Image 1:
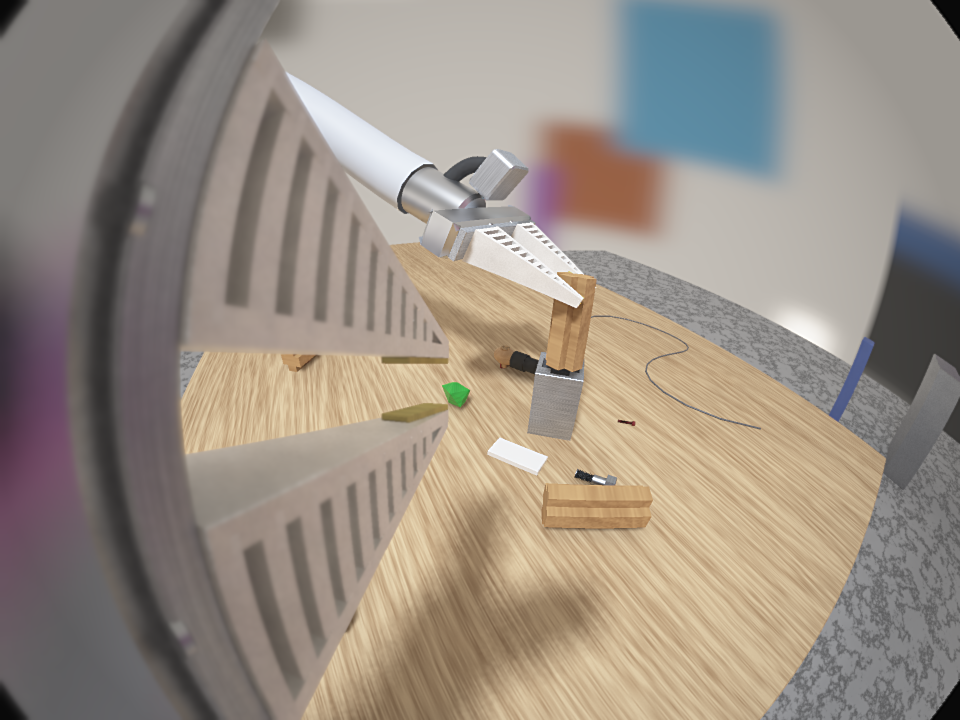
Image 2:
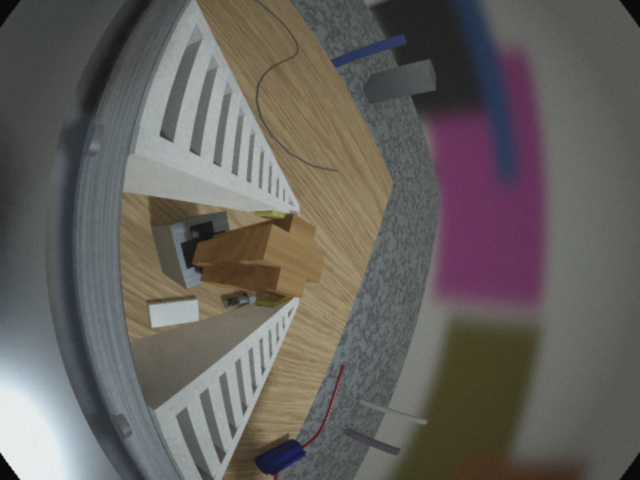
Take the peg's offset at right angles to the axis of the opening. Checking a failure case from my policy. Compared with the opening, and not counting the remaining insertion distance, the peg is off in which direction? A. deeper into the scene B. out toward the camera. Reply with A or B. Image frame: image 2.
A
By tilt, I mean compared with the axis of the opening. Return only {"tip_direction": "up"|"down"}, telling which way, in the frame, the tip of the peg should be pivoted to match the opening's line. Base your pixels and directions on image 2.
{"tip_direction": "up"}
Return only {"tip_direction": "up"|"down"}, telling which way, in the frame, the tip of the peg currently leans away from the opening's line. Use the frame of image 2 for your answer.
{"tip_direction": "down"}
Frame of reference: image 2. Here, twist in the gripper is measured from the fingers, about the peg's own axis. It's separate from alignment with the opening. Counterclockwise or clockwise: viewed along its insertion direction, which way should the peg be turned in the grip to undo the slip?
It should be turned counterclockwise in the grip.
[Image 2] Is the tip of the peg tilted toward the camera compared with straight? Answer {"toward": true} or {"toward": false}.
{"toward": false}
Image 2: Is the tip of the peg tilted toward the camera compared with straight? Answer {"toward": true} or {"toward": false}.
{"toward": false}
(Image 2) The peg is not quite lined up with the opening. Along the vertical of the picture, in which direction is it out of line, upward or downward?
Downward
